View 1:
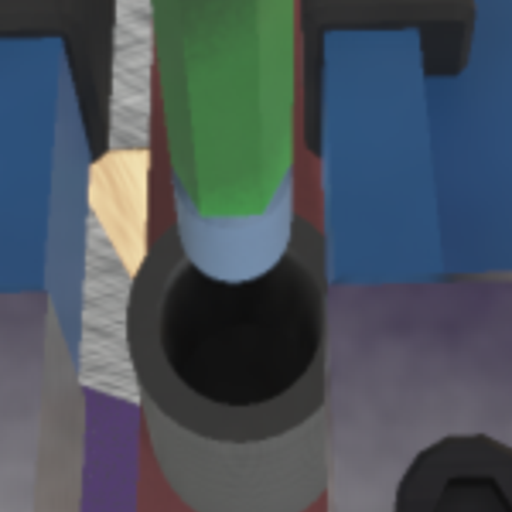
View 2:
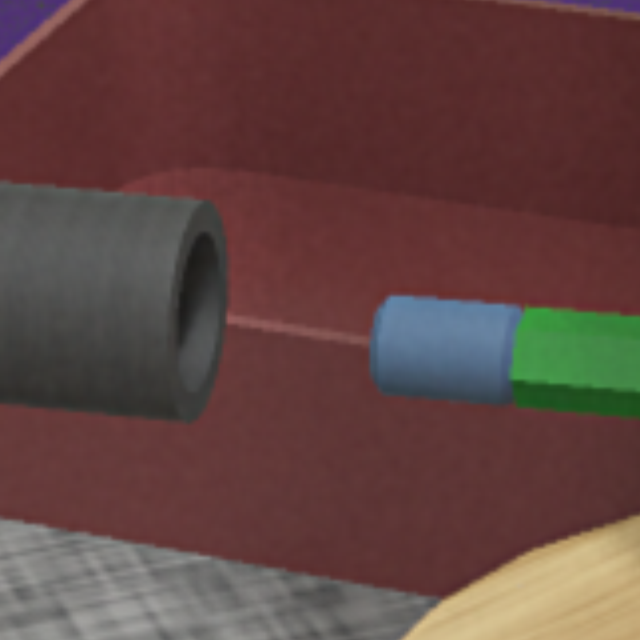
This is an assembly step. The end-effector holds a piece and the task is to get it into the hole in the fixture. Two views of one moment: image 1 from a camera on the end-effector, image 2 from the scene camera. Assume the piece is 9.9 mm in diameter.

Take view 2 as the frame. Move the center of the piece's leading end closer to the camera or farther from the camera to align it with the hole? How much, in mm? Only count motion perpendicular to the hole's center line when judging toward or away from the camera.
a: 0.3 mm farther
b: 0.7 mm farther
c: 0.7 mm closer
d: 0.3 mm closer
c
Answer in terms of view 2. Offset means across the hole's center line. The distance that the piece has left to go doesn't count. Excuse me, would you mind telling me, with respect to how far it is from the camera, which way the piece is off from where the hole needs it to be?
Too far from the camera
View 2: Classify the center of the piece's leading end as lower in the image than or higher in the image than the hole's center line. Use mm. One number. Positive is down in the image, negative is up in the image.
1.5
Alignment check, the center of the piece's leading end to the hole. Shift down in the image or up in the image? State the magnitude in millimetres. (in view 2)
up, 1.5 mm
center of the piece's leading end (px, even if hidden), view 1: [235, 226]
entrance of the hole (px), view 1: [240, 315]
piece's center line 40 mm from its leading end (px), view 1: [223, 26]
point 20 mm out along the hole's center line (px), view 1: [233, 241]
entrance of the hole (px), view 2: [198, 312]
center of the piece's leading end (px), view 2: [379, 344]
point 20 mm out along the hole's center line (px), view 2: [388, 330]
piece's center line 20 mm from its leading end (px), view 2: [572, 361]
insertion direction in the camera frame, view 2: [-0.96, -0.14, 0.23]
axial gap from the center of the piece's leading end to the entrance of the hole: 19.0 mm
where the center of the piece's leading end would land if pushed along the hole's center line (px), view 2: [199, 327]
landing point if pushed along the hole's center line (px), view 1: [241, 298]
